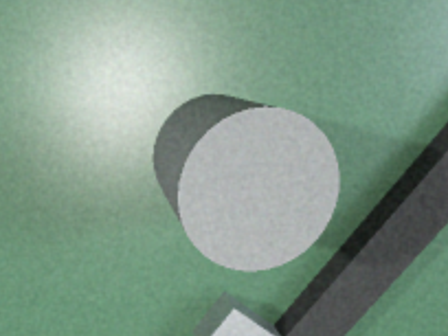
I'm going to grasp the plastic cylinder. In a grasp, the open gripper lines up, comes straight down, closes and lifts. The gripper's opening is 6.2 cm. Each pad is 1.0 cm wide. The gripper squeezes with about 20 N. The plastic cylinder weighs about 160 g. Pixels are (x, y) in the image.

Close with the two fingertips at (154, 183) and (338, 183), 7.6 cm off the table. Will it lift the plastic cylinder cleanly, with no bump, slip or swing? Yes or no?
Yes
